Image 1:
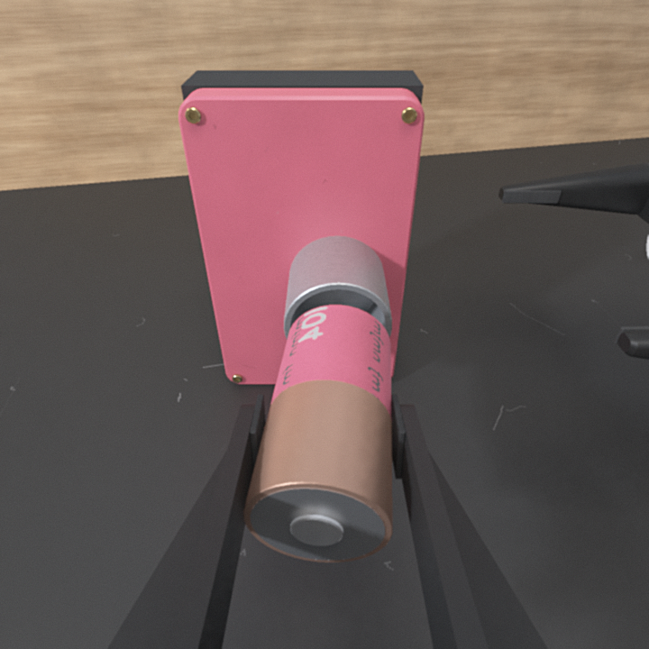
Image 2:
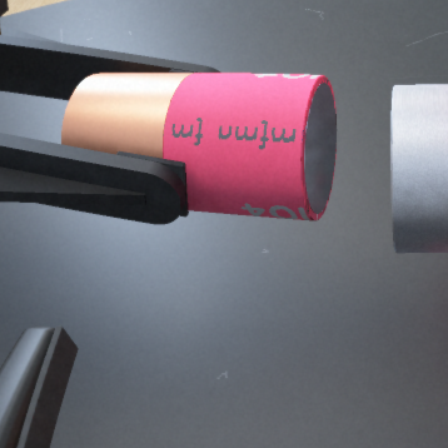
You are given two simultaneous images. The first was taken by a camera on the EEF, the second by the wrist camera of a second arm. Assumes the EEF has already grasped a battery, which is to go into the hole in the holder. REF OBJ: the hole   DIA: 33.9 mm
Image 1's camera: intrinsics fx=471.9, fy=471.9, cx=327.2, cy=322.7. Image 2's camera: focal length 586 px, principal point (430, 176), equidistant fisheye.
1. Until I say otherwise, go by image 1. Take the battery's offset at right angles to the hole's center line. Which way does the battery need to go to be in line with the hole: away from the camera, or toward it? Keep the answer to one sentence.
It needs to go away from the camera.
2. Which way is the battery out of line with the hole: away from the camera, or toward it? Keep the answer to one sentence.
It is out of line toward the camera.
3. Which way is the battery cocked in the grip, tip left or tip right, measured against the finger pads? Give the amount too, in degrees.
right, 5.6 deg
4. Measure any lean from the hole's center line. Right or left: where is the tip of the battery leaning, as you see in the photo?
right
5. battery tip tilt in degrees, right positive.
5.6
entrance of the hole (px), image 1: (337, 328)
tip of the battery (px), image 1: (338, 346)
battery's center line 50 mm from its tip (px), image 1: (322, 483)
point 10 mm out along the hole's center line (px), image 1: (338, 347)
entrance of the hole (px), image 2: (394, 169)
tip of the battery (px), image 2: (322, 148)
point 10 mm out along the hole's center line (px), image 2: (351, 169)
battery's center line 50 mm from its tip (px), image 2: (132, 139)
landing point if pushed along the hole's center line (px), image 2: (393, 147)
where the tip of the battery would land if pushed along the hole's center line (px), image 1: (337, 315)
